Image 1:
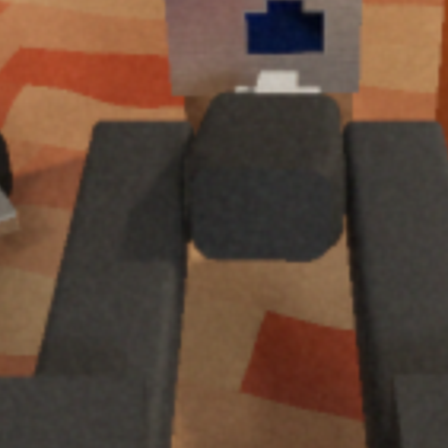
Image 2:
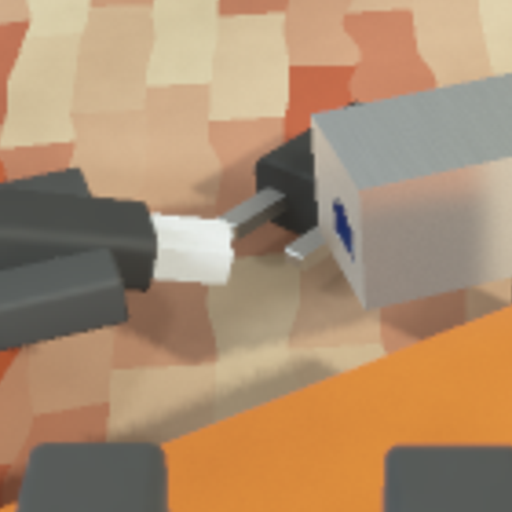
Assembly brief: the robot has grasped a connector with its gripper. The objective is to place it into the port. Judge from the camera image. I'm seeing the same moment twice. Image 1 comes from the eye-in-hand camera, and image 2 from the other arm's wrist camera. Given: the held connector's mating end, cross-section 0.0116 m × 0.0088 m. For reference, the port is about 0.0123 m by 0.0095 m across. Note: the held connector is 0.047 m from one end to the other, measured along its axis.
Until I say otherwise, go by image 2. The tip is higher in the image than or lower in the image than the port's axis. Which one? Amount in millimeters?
0.7 mm higher
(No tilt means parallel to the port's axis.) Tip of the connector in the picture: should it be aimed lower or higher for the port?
higher
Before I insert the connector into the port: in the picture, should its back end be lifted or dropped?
Dropped
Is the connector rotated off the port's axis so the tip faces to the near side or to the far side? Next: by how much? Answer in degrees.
8° to the far side
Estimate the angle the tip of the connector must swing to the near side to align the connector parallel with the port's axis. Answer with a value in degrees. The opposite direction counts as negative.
8
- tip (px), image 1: (278, 110)
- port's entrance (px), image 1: (285, 32)
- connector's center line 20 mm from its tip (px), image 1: (272, 147)
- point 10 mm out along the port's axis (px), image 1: (286, 63)
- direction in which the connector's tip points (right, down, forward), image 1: [0.02, -0.28, 0.96]
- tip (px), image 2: (224, 253)
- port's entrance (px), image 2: (343, 230)
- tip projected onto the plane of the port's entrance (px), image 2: (341, 227)
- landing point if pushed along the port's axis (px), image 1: (276, 33)
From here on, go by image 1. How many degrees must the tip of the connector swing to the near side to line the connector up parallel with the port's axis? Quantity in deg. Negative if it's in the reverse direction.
18
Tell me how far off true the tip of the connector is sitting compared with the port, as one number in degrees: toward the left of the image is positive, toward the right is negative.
-2°
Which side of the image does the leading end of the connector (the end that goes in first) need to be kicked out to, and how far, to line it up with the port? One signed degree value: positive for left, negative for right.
2°
